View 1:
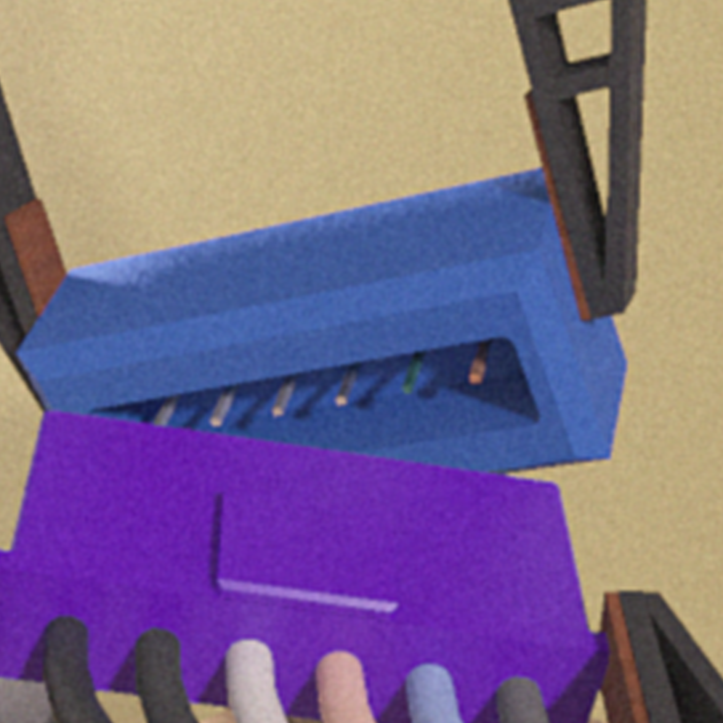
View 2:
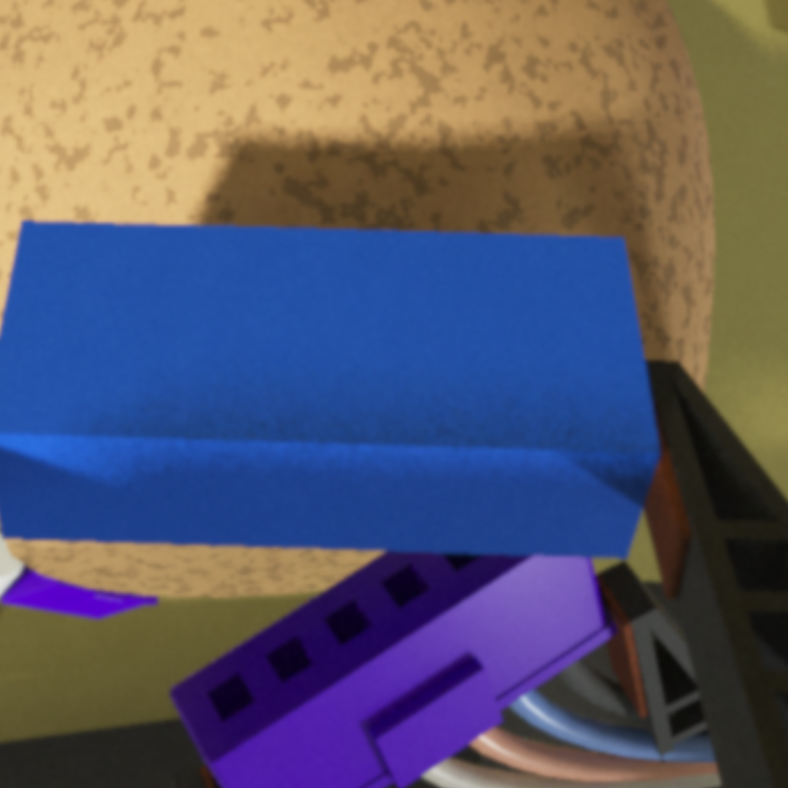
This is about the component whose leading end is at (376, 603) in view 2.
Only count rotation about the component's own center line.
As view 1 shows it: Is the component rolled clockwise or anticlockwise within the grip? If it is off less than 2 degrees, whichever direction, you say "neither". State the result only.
Clockwise
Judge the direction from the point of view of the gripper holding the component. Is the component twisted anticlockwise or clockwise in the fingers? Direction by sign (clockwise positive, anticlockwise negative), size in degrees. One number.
8
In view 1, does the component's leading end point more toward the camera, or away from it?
Away
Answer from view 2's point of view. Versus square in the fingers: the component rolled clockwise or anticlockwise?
Anticlockwise
